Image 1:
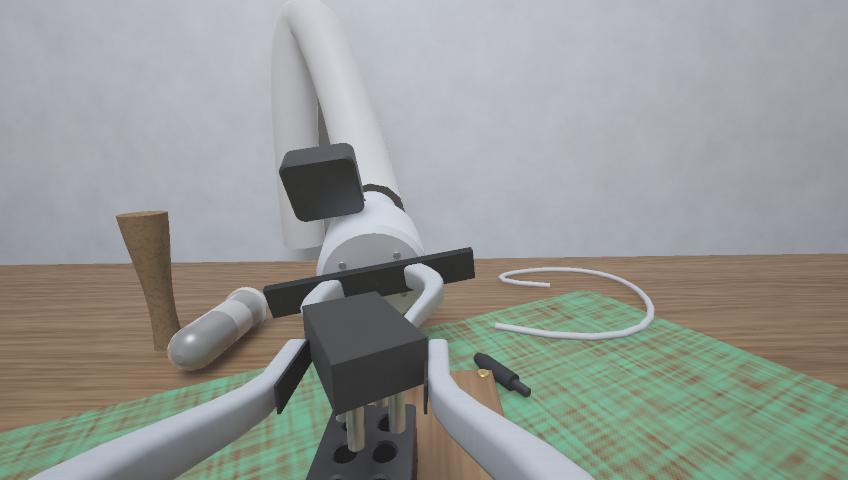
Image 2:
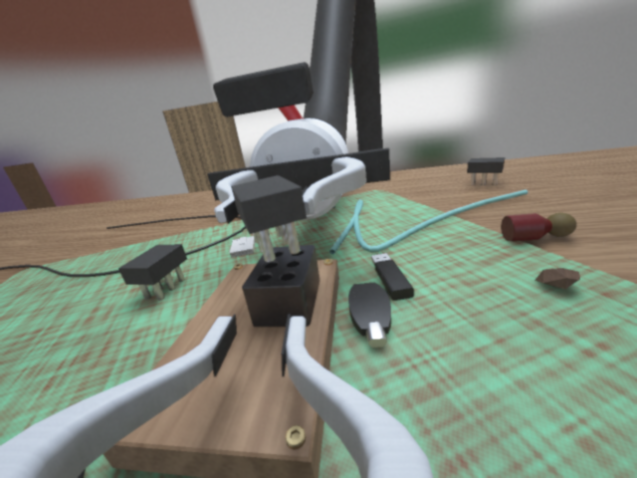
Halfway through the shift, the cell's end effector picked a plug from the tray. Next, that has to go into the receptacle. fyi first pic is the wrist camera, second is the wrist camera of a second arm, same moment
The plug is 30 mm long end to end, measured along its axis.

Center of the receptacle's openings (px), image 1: (364, 451)
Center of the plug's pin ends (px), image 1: (363, 409)
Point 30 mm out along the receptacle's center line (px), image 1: (358, 364)
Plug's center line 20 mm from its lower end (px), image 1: (360, 351)
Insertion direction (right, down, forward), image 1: [0.02, 0.97, 0.22]
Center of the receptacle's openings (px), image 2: (281, 263)
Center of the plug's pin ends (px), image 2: (276, 245)
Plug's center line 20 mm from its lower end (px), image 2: (267, 207)
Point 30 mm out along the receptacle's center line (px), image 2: (270, 209)
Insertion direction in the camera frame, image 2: [0.14, 0.91, 0.39]
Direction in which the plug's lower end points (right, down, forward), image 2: [0.15, 0.91, 0.39]
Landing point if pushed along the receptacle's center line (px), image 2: (280, 267)
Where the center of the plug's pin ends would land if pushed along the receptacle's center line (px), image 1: (365, 442)
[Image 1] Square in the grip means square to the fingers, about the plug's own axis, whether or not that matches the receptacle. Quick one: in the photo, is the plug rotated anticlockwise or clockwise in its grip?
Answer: It's rotated anticlockwise in its grip.
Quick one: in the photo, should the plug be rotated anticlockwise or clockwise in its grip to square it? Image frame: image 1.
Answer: It should be rotated clockwise in its grip.
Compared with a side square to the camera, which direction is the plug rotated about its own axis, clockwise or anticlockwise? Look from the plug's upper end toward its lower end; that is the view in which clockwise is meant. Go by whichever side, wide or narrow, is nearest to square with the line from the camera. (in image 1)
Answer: Anticlockwise
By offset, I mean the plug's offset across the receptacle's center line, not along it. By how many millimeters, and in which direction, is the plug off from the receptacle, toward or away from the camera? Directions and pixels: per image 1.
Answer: 3.4 mm away from the camera
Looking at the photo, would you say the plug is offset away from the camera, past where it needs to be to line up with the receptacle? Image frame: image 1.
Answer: Yes
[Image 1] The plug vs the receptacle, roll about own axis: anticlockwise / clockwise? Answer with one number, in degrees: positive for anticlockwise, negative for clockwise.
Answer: 30
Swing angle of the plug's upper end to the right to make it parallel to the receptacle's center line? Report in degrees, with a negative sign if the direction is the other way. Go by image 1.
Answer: -1
